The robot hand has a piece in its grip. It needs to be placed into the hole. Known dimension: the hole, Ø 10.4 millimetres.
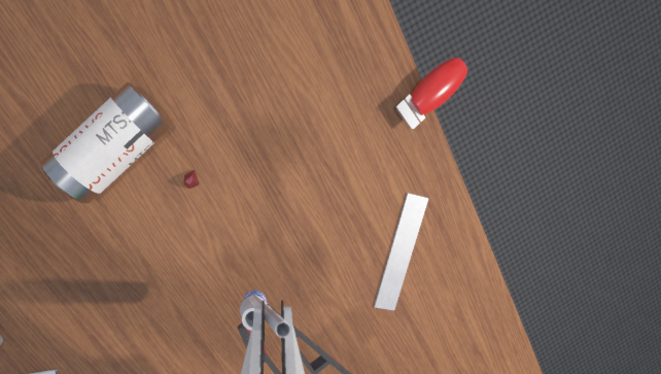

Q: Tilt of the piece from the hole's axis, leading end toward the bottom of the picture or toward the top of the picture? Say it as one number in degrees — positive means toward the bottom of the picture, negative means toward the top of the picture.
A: -1
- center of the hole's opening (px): (253, 319)
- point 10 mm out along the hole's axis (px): (252, 321)
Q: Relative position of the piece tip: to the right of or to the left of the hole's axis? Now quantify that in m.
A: right, 0.0005 m
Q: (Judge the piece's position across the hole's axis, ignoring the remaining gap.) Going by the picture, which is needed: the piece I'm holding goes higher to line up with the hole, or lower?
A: lower
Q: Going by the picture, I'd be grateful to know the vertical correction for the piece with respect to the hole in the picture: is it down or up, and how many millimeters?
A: Down, 13.6 mm
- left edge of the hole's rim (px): (244, 319)
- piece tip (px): (253, 298)
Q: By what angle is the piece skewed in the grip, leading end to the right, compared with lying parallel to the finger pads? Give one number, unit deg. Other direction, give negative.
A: -8
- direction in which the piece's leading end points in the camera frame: [-0.14, 0.04, 0.99]
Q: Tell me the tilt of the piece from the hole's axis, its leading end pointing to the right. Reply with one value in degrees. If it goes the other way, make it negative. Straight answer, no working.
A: -6
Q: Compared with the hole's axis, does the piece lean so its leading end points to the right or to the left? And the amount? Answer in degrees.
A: left, 6 degrees
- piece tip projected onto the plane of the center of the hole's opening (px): (254, 297)
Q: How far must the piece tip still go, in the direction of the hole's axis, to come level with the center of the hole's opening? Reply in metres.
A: Hard to tell from nearly end-on: roughly 0.0000 to 0.0210 m. A look from the side would settle it.
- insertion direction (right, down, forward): [-0.04, 0.06, 1.00]
